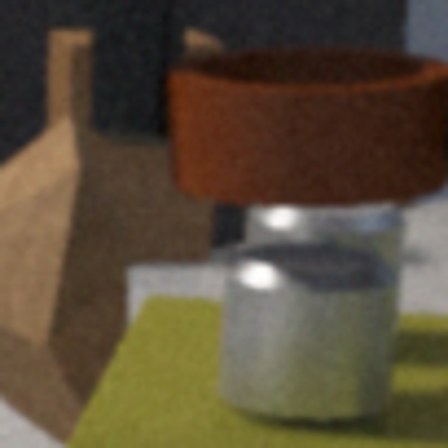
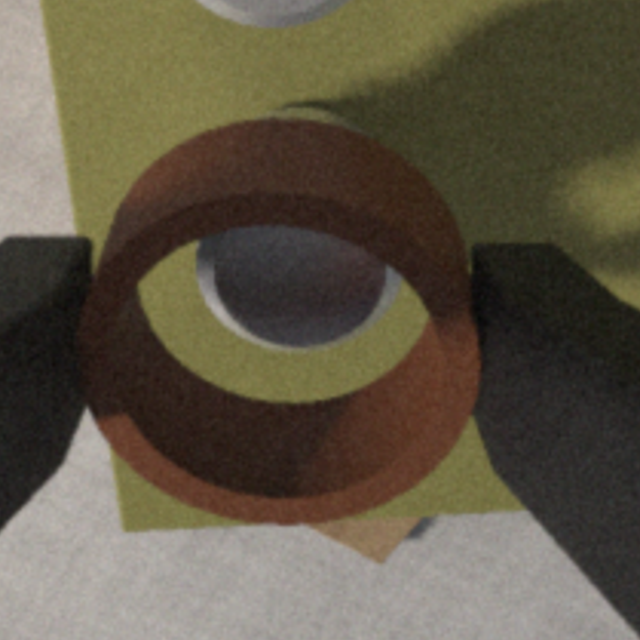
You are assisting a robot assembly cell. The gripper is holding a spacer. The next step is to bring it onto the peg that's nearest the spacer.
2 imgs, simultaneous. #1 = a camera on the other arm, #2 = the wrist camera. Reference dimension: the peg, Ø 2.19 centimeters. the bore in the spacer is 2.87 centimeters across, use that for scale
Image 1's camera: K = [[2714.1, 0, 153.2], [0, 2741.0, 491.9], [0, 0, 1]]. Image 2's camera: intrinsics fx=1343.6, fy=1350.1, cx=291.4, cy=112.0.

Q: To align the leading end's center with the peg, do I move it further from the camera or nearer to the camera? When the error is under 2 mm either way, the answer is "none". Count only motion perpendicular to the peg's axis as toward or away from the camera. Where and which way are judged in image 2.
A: Further

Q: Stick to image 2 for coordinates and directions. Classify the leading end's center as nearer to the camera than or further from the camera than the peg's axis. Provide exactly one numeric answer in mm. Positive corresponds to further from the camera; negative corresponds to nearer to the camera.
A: -4

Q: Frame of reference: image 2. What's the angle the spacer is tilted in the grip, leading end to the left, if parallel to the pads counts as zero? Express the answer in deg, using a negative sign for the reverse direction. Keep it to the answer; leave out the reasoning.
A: -3

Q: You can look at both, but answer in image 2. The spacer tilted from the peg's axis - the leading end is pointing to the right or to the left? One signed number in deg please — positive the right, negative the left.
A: 3
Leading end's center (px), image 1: (310, 180)
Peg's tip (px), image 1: (312, 257)
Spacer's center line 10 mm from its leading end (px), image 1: (310, 100)
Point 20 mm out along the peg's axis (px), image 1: (322, 95)
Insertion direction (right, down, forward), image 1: [-0.04, 0.96, 0.29]
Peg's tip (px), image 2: (299, 274)
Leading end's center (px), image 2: (285, 281)
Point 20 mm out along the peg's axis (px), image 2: (300, 391)
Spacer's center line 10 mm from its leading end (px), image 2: (279, 342)
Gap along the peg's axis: 9 mm
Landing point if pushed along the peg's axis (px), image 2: (286, 236)
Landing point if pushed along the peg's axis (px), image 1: (305, 249)
